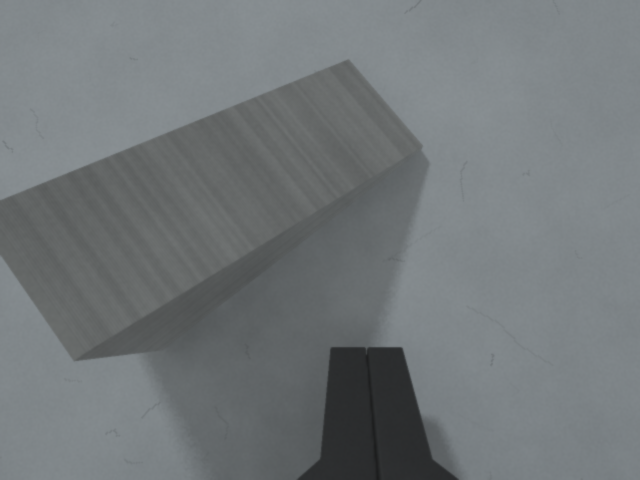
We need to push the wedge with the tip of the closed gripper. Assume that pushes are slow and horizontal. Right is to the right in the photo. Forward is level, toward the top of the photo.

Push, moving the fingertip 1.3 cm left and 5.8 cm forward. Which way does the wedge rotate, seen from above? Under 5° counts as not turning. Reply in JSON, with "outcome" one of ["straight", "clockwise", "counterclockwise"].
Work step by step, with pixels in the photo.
The push goes from (365, 371) to (306, 124).
In the photo, it goes mostly up.
The center of mass is at (207, 216). Projected to the push's height, it's at (214, 223).
The push's line passes right of the center of mass.
Pushing up, right of the center of mass, turns it counterclockwise.
Answer: {"outcome": "counterclockwise"}

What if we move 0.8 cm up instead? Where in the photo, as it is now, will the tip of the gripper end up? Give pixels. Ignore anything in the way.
(367, 374)
